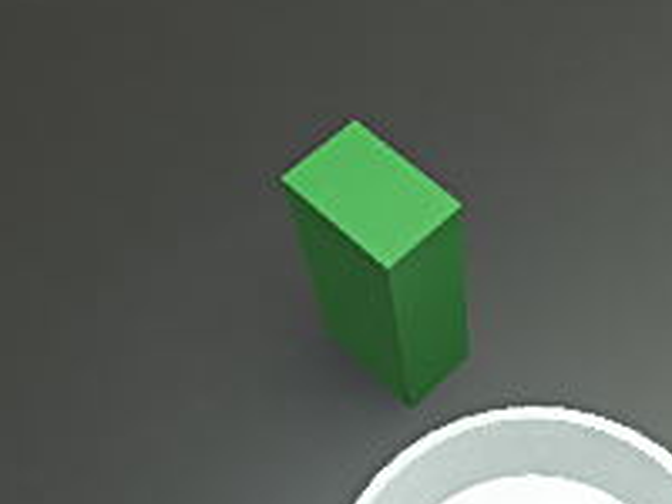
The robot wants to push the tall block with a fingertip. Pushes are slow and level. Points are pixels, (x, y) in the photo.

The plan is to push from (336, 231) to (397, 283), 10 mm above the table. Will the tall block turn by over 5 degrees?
Yes
